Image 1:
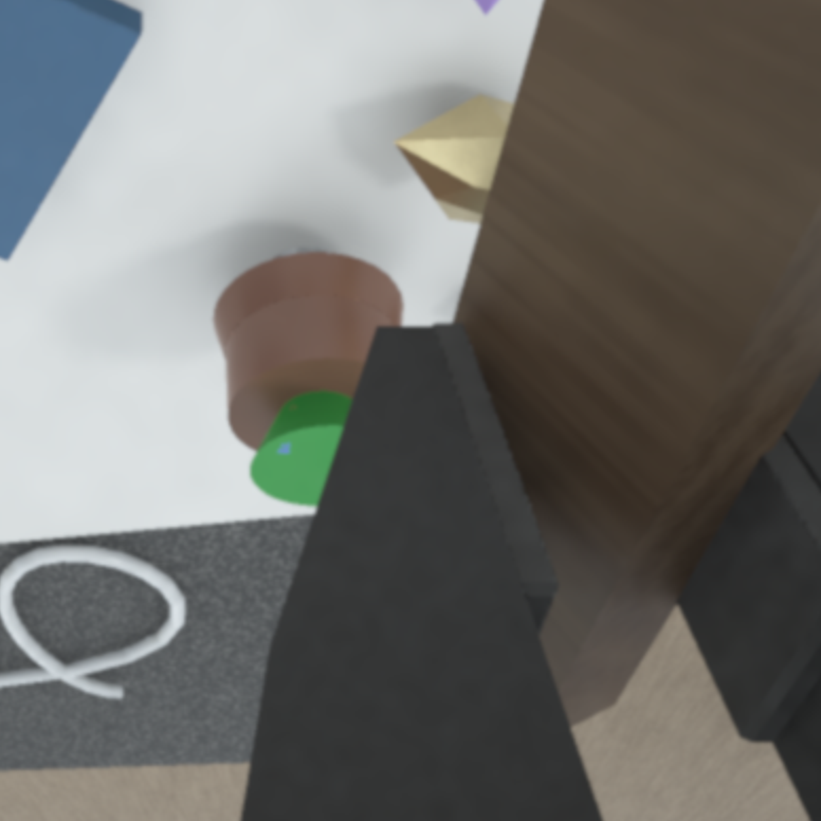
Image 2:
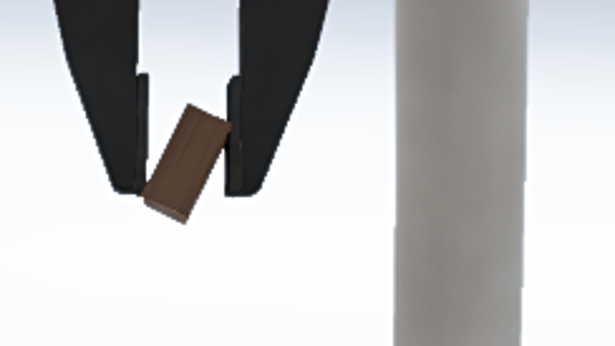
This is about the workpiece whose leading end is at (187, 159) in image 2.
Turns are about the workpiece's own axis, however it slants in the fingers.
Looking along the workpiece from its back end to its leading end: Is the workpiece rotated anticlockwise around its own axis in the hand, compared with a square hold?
Yes
